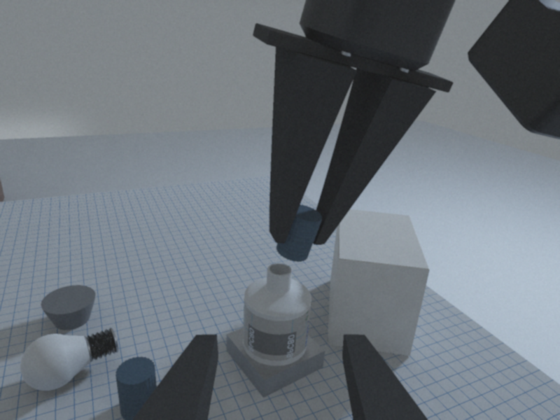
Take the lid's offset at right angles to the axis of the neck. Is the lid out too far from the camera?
Yes
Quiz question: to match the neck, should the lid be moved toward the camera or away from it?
Toward it
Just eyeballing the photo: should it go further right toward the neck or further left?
It should go further left.
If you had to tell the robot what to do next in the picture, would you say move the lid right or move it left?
I'd say move it left.
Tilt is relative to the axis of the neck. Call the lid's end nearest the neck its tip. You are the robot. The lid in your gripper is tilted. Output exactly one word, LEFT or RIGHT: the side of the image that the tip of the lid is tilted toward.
LEFT
